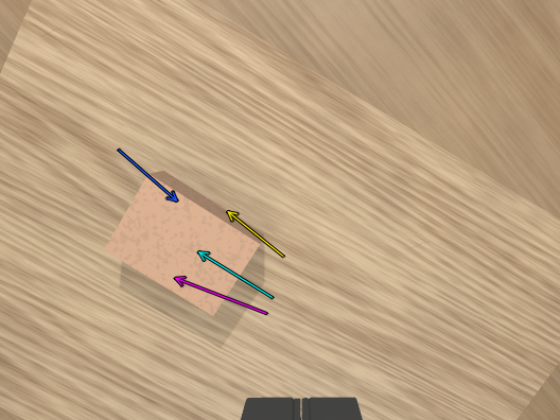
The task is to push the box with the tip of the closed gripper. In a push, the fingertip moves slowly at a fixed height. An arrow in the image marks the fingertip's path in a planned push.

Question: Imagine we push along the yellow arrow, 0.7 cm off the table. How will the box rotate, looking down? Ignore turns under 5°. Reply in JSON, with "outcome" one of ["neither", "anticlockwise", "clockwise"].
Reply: {"outcome": "anticlockwise"}

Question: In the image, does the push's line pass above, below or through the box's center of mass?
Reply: Above it

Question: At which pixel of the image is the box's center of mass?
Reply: (188, 241)

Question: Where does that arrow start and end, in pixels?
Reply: From (283, 256) to (228, 211)
